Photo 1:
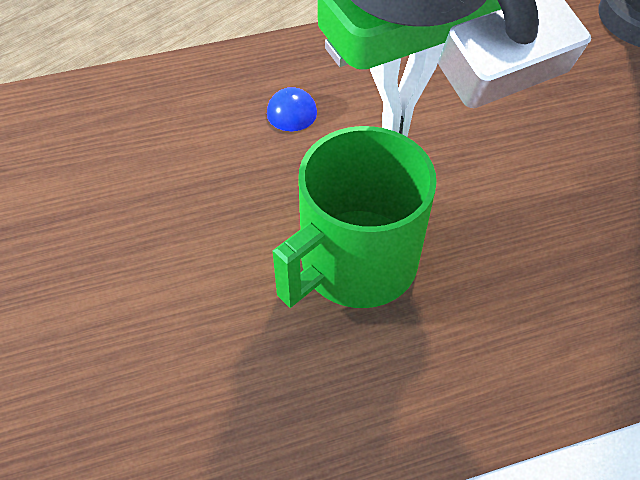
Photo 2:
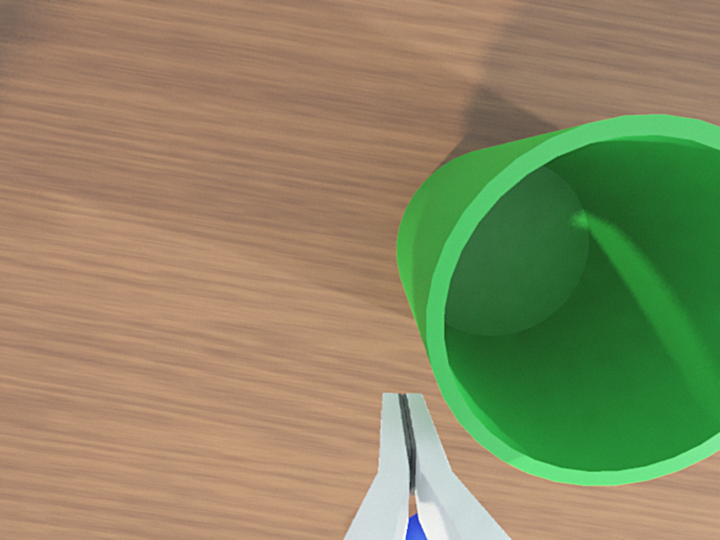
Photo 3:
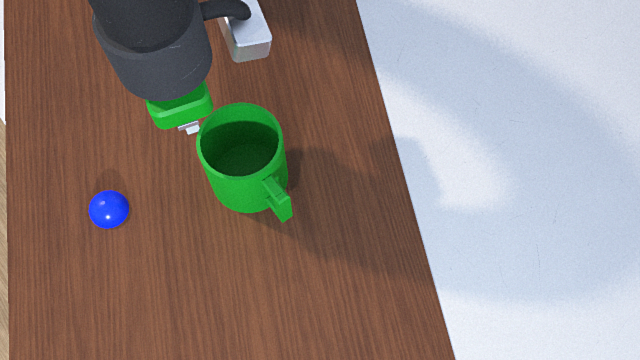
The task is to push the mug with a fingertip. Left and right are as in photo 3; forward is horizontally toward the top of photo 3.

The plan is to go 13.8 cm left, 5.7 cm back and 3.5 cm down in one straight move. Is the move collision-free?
Yes.
